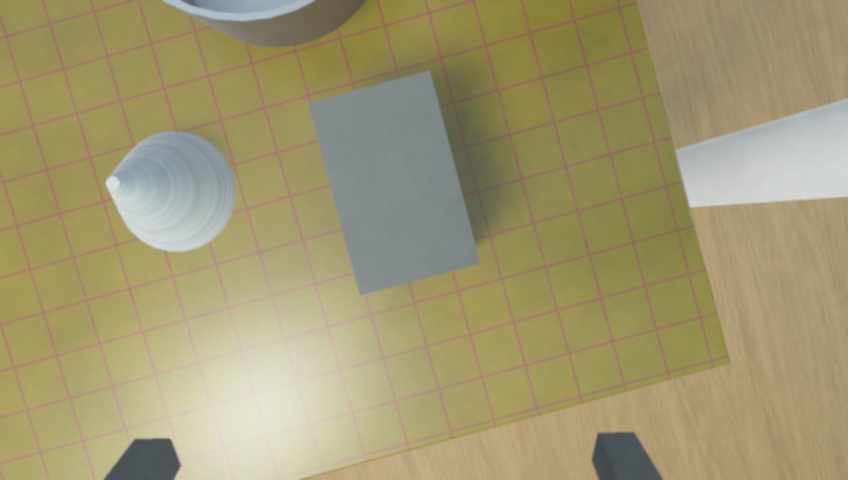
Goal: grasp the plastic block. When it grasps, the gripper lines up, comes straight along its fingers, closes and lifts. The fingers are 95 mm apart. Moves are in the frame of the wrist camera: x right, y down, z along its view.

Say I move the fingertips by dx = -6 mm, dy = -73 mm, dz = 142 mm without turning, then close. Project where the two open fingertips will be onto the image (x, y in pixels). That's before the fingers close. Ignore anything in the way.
(307, 194) and (484, 191)

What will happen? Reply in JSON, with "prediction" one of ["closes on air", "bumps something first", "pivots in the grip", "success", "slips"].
{"prediction": "success"}
